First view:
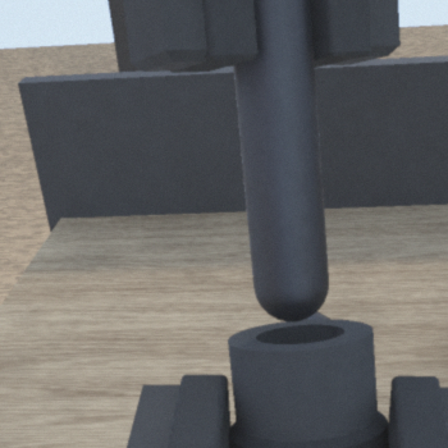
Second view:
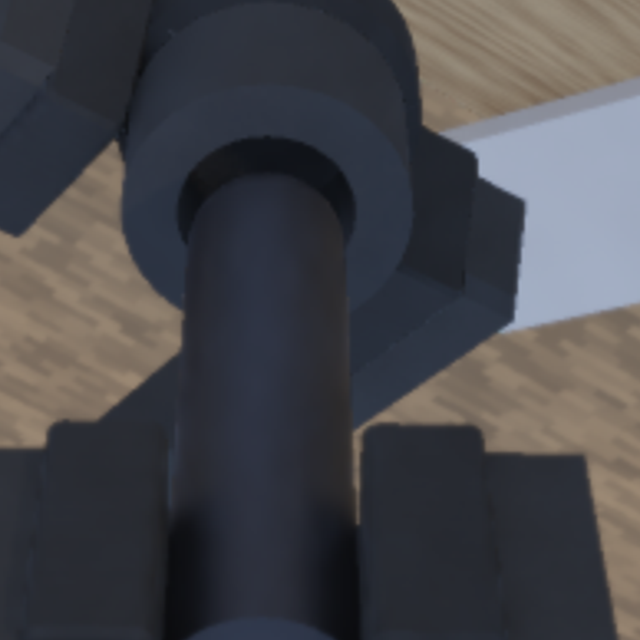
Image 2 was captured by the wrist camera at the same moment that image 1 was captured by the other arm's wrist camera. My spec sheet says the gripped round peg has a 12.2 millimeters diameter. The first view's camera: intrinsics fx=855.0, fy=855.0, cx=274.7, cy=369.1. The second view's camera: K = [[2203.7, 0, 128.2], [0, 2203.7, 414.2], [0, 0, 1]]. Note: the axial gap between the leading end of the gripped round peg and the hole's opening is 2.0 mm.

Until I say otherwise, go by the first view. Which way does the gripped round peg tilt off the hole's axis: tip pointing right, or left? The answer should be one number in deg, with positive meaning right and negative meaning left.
0
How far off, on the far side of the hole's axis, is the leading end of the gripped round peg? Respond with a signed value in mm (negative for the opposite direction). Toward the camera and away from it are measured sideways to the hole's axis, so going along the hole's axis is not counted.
1.4
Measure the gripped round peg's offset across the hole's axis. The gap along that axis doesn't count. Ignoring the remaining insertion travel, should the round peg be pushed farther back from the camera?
No.
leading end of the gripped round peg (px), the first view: [294, 320]
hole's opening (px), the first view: [300, 334]
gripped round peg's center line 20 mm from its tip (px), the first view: [284, 195]
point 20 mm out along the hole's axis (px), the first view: [290, 209]
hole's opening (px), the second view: [266, 214]
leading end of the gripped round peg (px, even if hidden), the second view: [266, 211]
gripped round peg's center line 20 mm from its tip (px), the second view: [264, 356]
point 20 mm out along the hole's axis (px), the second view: [264, 357]
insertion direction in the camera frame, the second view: [0.06, -0.60, 0.80]
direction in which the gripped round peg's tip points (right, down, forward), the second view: [0.06, -0.60, 0.80]
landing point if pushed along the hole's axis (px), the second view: [266, 197]
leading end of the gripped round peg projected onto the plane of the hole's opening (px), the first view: [295, 332]
